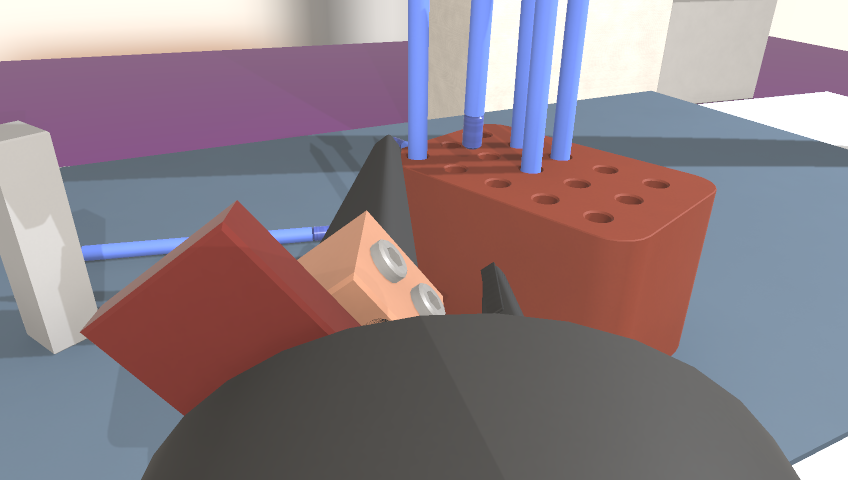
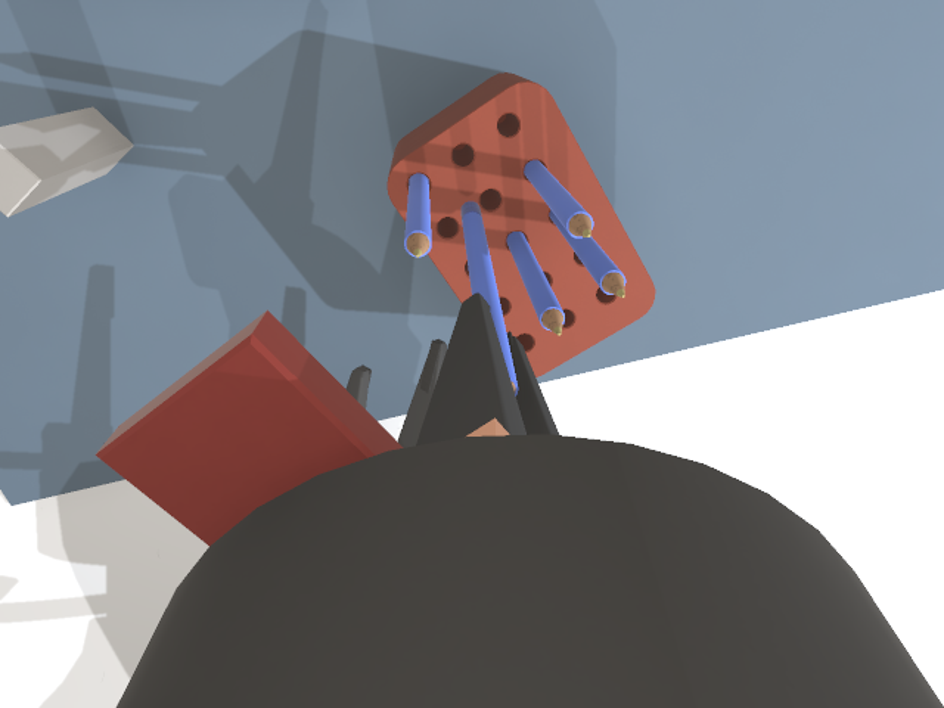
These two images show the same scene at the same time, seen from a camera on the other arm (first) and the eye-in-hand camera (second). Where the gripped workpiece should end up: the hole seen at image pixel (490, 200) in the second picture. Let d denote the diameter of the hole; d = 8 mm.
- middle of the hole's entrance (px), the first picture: (489, 156)
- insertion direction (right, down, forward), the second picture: [-0.07, -0.42, 0.90]
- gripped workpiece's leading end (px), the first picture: (471, 146)
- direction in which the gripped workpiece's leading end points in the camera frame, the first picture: [-0.03, 0.84, 0.54]
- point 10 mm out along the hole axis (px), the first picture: (490, 130)
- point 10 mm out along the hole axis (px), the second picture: (493, 206)
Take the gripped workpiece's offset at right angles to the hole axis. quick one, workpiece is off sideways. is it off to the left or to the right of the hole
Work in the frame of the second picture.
to the left
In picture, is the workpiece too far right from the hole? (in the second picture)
No
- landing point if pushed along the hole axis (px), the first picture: (471, 159)
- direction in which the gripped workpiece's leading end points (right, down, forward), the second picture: [-0.06, -0.51, 0.86]
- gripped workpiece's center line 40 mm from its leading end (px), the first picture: (479, 36)
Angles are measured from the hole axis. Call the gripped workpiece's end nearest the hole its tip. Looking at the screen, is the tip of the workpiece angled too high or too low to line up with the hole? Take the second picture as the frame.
Too high
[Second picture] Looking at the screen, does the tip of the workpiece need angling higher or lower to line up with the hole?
Lower
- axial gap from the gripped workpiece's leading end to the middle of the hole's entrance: 5.1 mm
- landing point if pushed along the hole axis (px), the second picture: (469, 206)
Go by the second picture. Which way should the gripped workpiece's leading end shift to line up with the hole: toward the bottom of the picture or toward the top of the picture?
up
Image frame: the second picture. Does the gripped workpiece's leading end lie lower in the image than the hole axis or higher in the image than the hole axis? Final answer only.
lower
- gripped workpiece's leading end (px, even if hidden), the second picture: (470, 209)
